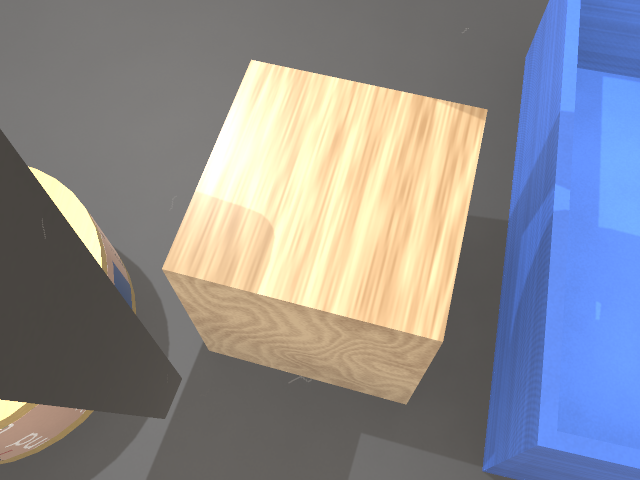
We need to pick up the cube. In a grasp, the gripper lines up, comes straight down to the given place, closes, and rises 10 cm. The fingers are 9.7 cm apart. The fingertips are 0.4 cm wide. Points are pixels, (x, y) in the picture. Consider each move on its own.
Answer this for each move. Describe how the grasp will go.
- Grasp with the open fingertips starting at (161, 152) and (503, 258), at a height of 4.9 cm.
It's held firmly, and lifts cleanly.
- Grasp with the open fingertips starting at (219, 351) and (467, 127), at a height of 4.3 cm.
It's held firmly, and lifts cleanly.
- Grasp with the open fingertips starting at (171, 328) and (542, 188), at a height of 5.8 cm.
It slips out as the fingers close.
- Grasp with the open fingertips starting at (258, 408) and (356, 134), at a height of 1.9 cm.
It's held firmly, and lifts cleanly.
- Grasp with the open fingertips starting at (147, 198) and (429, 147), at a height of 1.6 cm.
It slips out as the fingers close.
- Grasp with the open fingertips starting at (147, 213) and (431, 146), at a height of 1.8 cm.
It slips out as the fingers close.
